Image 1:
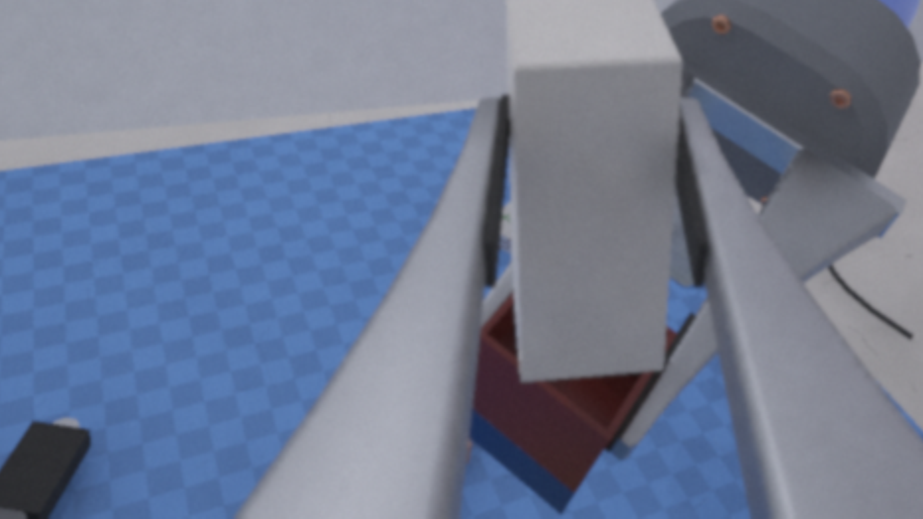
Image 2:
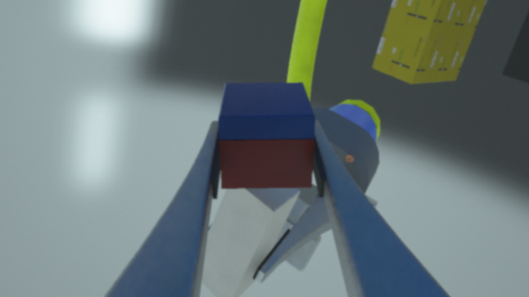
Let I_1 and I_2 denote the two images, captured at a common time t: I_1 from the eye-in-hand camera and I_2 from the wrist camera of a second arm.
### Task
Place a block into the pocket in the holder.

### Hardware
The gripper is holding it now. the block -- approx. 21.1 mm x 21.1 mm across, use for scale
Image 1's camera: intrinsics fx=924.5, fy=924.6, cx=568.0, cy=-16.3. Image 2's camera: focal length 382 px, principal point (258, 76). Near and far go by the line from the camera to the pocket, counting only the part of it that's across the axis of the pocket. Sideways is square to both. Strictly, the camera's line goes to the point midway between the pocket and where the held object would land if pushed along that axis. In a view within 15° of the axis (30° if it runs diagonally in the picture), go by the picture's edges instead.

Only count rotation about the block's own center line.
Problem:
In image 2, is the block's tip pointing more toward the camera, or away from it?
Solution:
Toward
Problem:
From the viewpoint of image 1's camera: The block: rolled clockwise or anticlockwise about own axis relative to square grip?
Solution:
Anticlockwise
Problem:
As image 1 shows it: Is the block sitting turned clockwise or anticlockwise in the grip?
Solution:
Anticlockwise
